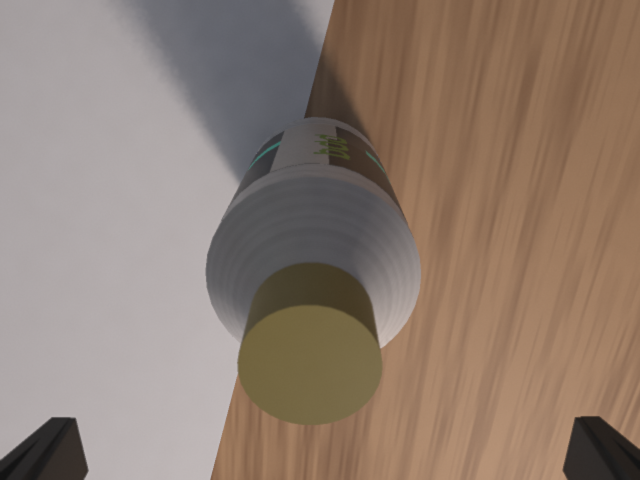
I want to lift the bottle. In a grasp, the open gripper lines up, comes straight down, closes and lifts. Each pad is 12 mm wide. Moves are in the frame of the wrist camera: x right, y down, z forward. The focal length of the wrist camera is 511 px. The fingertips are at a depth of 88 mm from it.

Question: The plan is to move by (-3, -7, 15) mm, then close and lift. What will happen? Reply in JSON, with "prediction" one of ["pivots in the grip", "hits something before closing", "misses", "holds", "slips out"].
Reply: {"prediction": "holds"}

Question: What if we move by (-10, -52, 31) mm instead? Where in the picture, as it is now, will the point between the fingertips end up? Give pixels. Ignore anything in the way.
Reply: (282, 166)

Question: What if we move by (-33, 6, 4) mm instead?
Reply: (140, 467)
